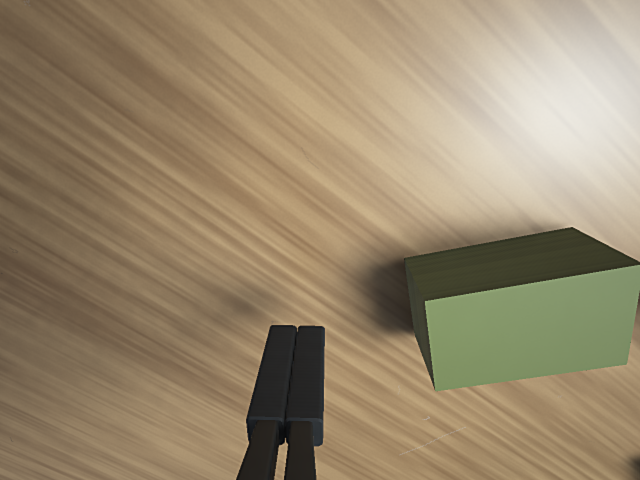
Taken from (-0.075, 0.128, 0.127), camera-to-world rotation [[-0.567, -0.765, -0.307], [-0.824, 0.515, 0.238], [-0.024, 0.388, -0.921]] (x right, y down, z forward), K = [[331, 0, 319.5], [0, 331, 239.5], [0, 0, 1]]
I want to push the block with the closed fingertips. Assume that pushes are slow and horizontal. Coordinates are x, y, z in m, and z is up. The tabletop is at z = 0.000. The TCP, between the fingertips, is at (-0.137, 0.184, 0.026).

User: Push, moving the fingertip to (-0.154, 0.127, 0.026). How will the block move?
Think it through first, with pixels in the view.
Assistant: The push goes from (297, 336) to (456, 298).
In the view, it goes mostly right.
The center of mass is at (505, 306). Projected to the push's height, it's at (518, 321).
The push's line passes above the center of mass.
Pushing right, above the center of mass, turns it clockwise.
Answer: It slides, and turns clockwise by about 15° (seen from above).
